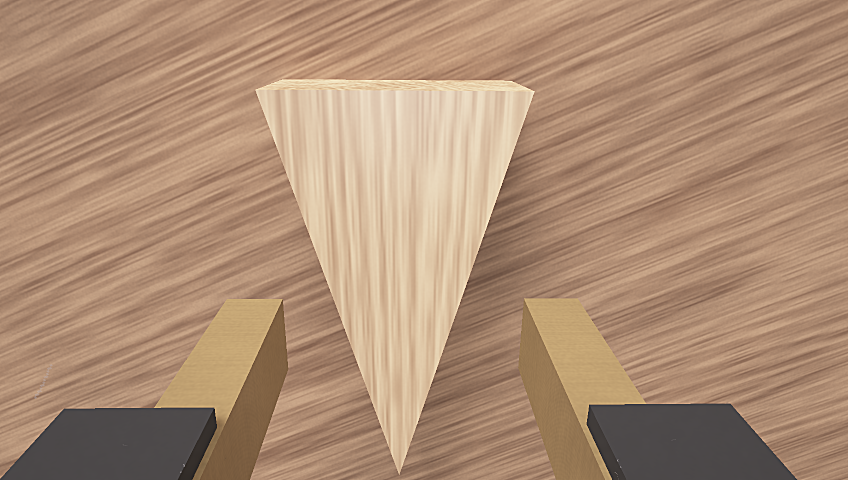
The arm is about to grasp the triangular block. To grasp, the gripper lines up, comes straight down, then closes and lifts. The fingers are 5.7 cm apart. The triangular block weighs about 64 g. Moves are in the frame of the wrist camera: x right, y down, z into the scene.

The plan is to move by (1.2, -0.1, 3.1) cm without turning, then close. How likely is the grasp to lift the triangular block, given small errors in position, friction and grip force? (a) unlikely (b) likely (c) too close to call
c
